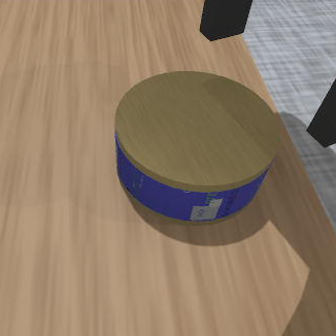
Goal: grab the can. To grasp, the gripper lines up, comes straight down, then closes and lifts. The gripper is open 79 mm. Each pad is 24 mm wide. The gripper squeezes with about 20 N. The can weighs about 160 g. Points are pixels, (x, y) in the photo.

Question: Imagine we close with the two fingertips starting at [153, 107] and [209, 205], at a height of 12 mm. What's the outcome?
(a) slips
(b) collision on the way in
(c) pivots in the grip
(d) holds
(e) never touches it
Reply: b
